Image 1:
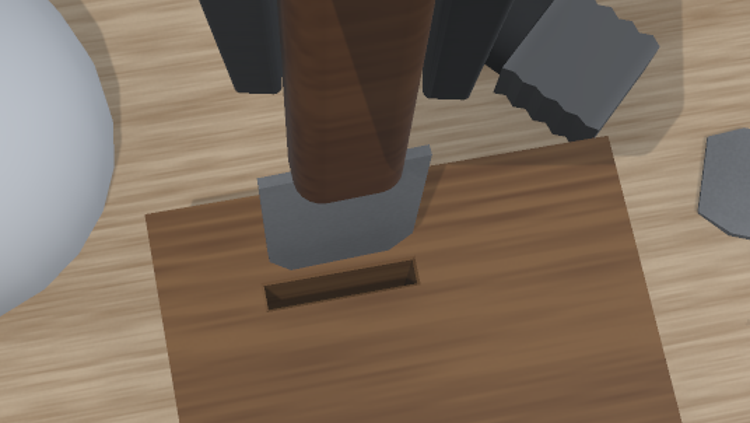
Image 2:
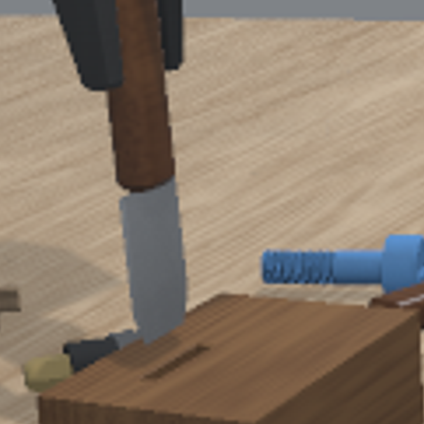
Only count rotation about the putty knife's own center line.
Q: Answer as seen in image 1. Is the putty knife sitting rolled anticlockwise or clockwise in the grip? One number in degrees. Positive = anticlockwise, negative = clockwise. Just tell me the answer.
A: 14
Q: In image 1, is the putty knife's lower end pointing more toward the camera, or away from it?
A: Away
